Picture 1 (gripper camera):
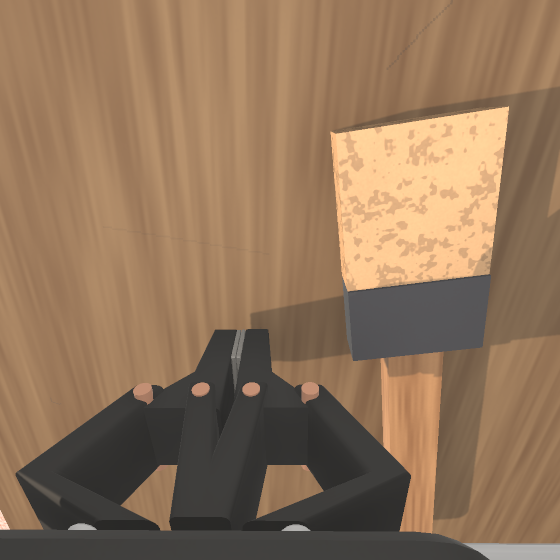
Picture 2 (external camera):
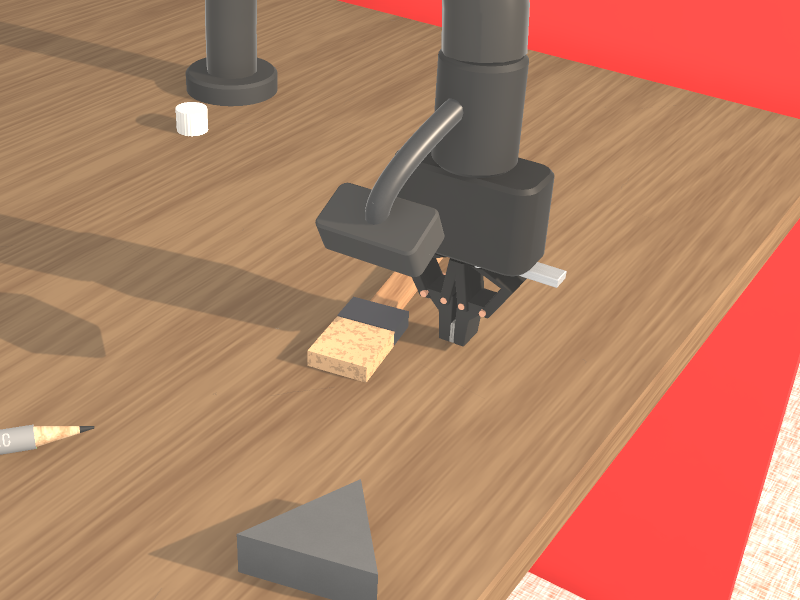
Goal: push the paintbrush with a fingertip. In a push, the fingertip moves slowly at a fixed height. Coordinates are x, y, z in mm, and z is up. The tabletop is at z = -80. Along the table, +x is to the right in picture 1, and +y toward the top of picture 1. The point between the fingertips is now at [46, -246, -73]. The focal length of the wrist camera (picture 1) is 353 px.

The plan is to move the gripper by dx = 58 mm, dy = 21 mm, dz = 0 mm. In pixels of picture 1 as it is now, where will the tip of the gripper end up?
[416, 303]

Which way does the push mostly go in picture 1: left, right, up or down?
right

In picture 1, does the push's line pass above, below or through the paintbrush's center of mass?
Above it

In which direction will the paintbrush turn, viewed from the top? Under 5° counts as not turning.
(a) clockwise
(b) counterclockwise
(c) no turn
a

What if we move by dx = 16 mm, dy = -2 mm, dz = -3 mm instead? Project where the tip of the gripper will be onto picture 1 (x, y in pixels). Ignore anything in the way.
[288, 354]

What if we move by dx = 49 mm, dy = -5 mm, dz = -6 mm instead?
[376, 357]

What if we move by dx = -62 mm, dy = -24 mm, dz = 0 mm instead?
[86, 402]
